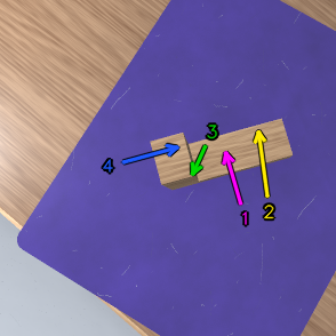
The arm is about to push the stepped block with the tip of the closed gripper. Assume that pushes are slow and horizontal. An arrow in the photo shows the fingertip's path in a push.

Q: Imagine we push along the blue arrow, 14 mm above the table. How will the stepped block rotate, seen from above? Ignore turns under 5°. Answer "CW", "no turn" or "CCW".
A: CW

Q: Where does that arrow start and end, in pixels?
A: From (123, 162) to (176, 147)
